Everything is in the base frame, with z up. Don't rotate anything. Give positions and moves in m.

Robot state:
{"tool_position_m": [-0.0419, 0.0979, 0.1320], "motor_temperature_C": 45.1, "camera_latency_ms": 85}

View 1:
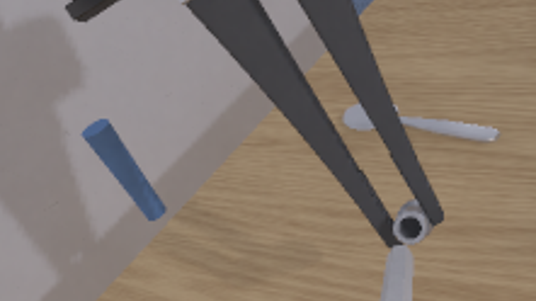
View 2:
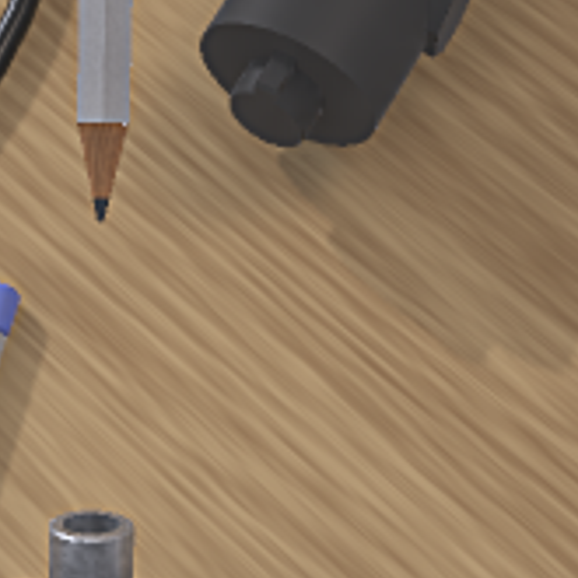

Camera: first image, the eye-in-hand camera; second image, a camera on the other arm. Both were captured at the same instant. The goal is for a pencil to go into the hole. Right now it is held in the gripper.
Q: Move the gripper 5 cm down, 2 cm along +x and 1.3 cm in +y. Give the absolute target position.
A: [-0.0219, 0.1109, 0.0820]
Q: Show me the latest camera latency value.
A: 85 ms
